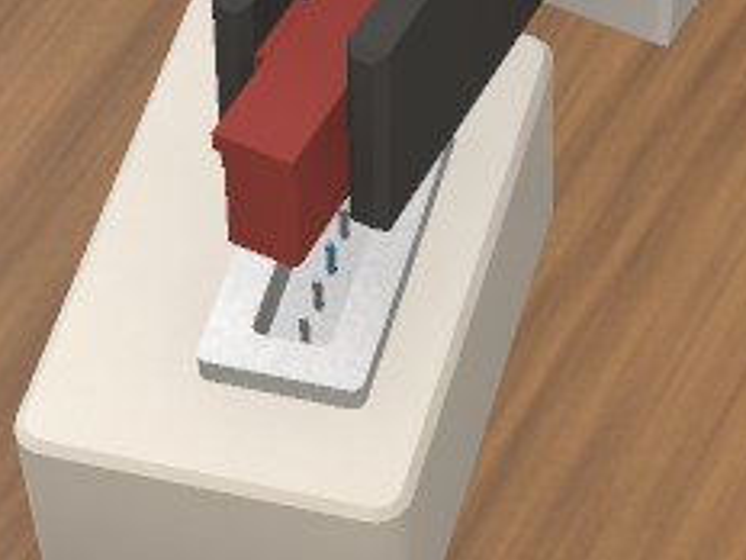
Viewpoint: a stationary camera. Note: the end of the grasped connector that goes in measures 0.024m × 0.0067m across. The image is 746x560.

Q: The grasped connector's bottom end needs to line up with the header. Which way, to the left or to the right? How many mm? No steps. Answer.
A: left, 0.7 mm
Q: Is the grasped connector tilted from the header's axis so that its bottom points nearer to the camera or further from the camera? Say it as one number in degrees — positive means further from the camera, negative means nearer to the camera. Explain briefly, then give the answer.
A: If it were straight, the grasped connector would be seen about 40° from end-on
It's seen about 41° from end-on
Its top leans 41 - 40 = 1° further from the camera, so its bottom points nearer to the camera
So: -1
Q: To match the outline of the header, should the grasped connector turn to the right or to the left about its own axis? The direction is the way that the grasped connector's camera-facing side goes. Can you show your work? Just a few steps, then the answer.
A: Across its bottom, its midline runs from (295, 144) to (366, 172)
Matched to the header, that would run from (291, 150) to (369, 166)
So it's rolled about 12° to the left
So: right
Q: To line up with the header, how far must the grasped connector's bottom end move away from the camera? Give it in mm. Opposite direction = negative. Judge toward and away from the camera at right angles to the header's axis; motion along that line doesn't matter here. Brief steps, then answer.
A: Bottom at (330, 158), header at (329, 232)
Gap along the axis ≈ 20.2 mm
Pushed straight in, it lands at (342, 304)
Its miss has a component of 72.0 px nearer to the camera
Scale that way ≈ 8.91 px/mm
Offset = 72.0 / 8.91 = 8.1 mm
So: 8.1
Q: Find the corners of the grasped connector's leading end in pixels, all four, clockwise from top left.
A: (361, 50), (431, 77), (297, 272), (225, 243)
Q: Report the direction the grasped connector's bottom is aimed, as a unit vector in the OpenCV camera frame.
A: [-0.04, 0.65, 0.76]
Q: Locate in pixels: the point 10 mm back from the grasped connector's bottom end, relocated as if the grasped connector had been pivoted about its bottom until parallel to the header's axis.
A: (324, 80)
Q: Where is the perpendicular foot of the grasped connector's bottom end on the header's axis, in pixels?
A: (316, 86)
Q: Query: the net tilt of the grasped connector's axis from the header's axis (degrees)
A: 3 degrees
